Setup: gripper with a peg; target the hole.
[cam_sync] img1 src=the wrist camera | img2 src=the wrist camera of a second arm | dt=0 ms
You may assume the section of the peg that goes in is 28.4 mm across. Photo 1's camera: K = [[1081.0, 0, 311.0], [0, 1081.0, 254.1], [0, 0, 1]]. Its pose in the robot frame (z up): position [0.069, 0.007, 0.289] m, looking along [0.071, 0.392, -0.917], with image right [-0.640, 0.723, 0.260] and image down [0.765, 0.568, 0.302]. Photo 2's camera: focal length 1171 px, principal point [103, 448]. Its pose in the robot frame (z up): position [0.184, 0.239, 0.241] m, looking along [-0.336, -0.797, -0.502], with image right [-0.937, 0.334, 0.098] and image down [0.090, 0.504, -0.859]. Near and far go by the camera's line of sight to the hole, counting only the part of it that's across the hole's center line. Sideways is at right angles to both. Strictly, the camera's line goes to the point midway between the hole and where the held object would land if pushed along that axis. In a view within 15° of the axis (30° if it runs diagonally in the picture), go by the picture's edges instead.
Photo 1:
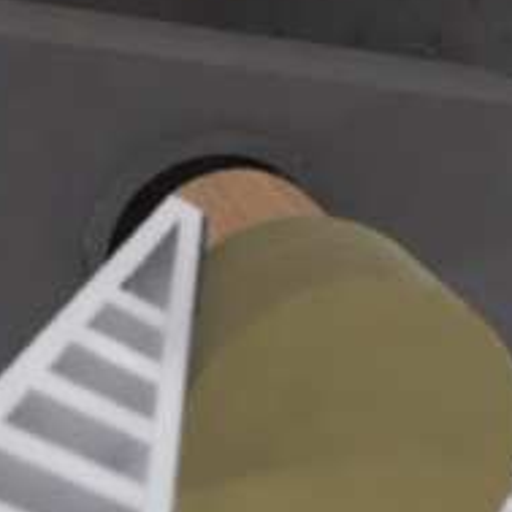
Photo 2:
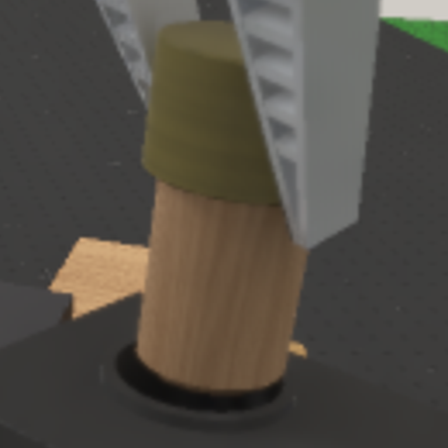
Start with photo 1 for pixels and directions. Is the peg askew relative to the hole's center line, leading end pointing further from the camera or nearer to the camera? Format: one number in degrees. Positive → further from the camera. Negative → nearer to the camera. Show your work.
If it were straight, the peg would be seen about 21° from end-on
It's seen about 21° from end-on
Its rear end leans 21 - 21 = 0°
Answer: 0
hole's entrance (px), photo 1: [219, 264]
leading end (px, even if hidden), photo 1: [233, 263]
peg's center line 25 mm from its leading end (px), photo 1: [272, 325]
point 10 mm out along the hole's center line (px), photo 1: [233, 287]
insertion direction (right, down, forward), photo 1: [-0.26, -0.30, 0.92]
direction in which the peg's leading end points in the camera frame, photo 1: [-0.26, -0.30, 0.92]
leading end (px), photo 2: [209, 364]
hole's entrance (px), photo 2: [199, 371]
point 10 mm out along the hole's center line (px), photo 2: [206, 323]
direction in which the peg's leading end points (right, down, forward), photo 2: [-0.10, 0.86, 0.50]
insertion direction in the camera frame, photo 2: [-0.10, 0.86, 0.50]
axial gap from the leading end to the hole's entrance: 1.7 mm
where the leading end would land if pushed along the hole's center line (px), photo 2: [208, 372]
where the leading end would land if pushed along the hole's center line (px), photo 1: [230, 259]
